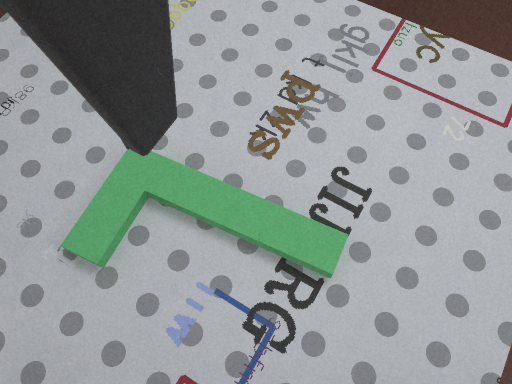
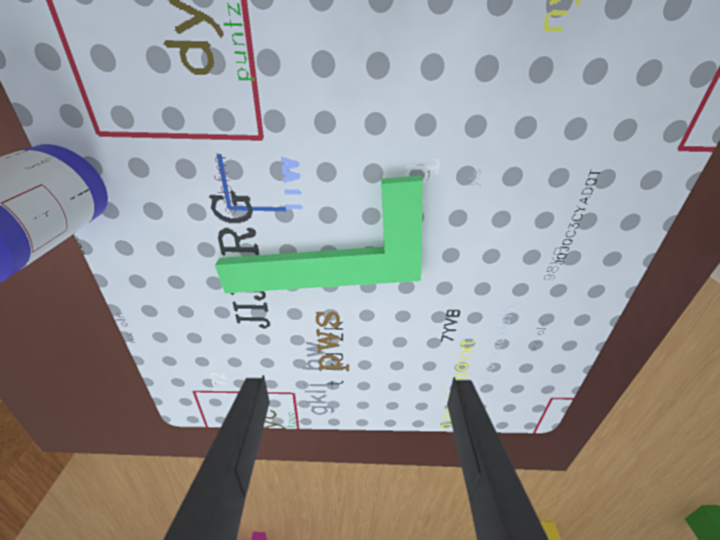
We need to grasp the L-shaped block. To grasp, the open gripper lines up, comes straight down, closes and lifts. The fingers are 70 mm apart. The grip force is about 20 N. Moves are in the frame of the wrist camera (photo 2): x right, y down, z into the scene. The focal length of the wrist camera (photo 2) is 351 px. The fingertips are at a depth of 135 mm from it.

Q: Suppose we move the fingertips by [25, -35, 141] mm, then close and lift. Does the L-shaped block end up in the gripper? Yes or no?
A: No

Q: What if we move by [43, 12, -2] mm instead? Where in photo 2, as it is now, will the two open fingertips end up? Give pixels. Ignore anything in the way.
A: [379, 423] and [564, 425]

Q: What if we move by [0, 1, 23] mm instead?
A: [281, 373] and [436, 374]
